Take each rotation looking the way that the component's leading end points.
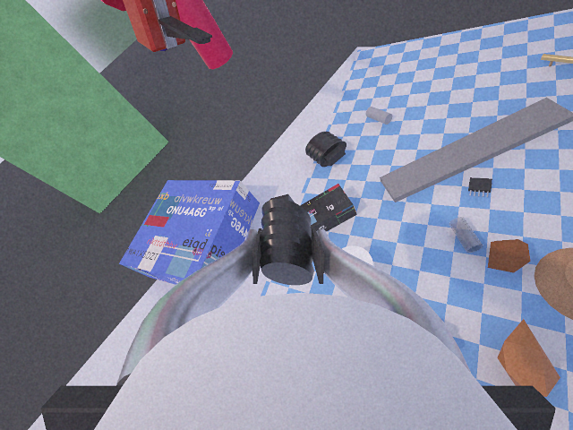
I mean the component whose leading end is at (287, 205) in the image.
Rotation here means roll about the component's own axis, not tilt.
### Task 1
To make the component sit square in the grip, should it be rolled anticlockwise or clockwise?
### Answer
clockwise
